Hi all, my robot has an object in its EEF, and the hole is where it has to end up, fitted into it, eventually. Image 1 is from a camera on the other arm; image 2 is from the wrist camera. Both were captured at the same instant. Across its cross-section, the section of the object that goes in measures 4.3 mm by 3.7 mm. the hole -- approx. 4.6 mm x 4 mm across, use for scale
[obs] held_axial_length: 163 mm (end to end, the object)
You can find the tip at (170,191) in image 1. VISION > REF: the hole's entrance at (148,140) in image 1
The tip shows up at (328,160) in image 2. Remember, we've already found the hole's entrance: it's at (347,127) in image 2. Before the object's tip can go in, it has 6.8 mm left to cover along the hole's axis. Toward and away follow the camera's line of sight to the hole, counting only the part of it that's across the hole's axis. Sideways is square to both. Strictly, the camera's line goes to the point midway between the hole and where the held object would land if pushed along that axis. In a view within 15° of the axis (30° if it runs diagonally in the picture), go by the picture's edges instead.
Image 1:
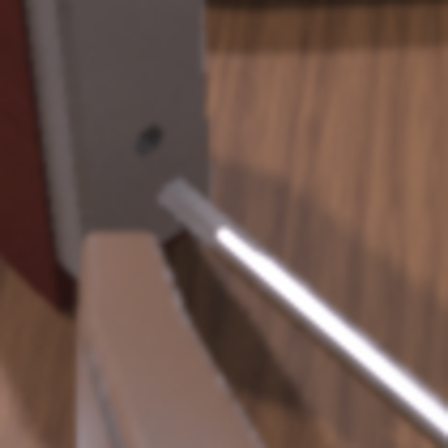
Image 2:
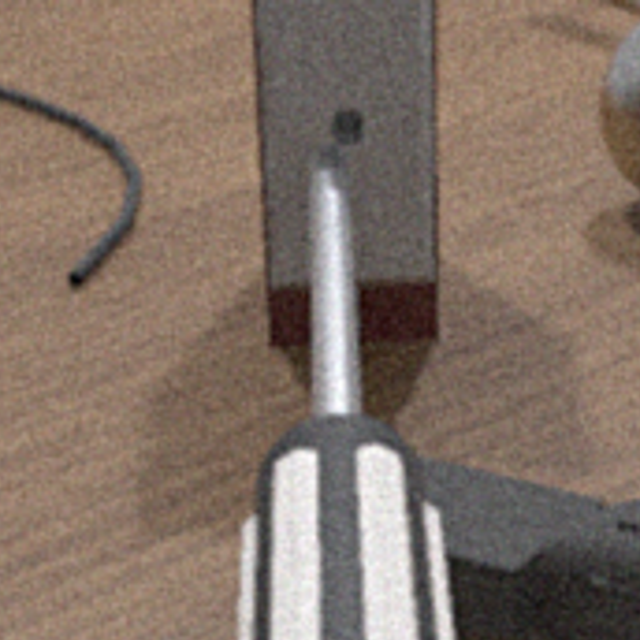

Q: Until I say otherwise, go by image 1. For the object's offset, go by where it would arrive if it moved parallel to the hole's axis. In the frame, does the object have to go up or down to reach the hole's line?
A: It has to go up in the frame.
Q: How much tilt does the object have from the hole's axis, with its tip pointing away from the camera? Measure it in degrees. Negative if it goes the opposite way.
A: -1.3
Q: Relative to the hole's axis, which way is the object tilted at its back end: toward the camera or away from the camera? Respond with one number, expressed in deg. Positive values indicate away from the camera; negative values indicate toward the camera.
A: +1.3
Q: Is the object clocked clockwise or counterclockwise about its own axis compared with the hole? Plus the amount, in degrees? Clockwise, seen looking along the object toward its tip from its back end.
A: clockwise, 6.3°
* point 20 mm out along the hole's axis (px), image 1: (260,233)
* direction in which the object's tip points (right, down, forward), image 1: [-0.62, -0.46, 0.63]
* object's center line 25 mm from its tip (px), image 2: (331,236)
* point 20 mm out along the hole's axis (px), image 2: (351,179)
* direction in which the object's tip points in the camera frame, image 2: [0.01, -0.57, 0.82]
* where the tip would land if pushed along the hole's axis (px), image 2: (327,143)
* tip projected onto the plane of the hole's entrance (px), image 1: (133,160)
